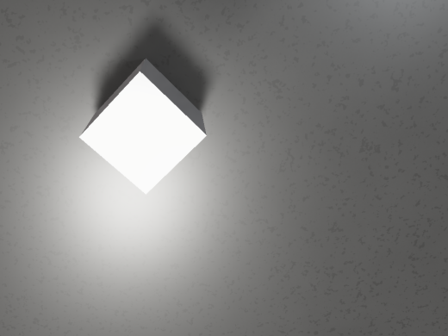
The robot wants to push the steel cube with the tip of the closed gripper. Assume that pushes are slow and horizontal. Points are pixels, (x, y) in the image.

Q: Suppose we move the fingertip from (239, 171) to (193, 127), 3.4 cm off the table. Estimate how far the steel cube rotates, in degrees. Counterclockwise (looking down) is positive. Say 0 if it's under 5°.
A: 14
